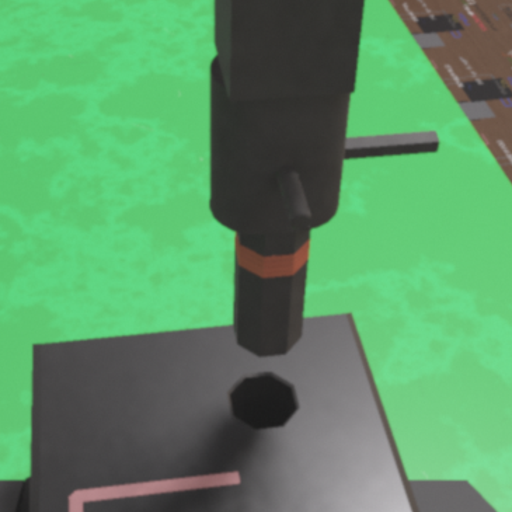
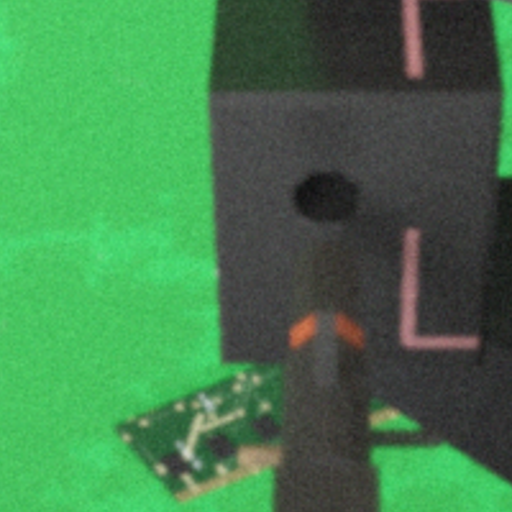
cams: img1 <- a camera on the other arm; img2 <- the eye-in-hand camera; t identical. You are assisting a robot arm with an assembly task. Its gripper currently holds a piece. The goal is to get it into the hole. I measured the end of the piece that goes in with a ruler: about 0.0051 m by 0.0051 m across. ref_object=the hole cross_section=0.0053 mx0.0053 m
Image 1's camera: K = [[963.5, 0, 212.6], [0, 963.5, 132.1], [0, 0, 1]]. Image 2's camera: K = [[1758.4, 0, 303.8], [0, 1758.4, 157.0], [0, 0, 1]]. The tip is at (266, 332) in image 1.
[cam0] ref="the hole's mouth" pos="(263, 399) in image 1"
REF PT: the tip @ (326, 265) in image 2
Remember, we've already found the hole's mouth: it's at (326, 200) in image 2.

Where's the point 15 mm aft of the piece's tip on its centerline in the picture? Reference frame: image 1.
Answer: (275, 183)

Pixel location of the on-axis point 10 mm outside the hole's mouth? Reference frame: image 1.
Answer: (267, 316)

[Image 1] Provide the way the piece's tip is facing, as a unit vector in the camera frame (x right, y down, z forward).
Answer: [0.00, 0.81, 0.59]

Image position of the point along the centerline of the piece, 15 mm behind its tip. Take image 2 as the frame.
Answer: (326, 403)

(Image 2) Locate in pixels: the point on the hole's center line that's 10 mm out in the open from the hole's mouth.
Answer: (326, 280)

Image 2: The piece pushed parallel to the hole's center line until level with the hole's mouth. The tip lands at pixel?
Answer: (326, 200)

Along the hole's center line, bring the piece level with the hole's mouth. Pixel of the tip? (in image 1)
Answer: (263, 399)

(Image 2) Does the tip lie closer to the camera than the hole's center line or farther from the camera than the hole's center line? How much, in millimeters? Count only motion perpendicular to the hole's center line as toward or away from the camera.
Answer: 0 mm

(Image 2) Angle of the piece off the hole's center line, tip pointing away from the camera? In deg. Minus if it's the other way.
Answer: 0

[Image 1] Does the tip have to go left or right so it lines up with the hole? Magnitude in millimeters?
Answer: 0 mm
